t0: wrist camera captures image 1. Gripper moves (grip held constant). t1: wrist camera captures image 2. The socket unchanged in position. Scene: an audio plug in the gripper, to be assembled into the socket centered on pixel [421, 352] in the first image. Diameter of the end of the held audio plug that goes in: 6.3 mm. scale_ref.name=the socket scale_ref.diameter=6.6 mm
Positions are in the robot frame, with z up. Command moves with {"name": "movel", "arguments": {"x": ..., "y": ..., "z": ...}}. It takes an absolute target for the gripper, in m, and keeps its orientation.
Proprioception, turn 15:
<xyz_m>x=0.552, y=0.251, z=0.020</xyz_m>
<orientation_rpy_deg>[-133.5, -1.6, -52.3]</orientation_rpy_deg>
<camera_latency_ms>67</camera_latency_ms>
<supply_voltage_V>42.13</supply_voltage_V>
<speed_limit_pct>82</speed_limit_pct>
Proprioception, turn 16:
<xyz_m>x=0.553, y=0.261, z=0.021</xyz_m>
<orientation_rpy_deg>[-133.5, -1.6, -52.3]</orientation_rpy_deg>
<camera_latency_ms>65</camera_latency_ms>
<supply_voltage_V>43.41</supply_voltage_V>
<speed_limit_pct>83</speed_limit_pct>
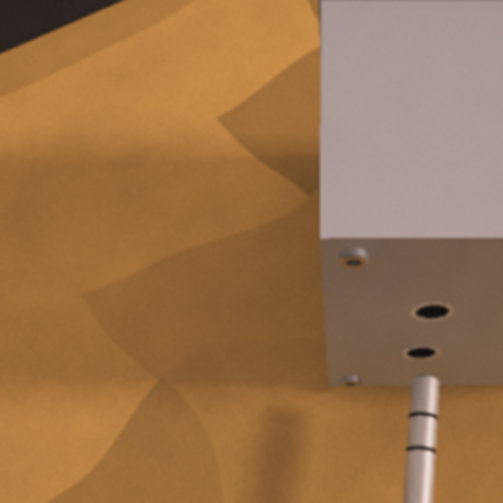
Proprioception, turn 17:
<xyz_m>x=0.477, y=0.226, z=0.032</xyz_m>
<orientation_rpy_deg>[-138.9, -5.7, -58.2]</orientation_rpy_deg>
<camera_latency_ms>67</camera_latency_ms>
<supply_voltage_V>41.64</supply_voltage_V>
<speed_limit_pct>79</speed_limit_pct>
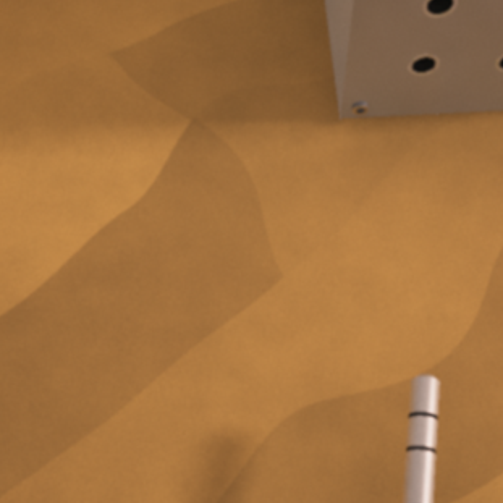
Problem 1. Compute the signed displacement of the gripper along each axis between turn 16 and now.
x=-0.076, y=-0.035, z=0.011

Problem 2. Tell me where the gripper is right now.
x=0.477, y=0.226, z=0.032
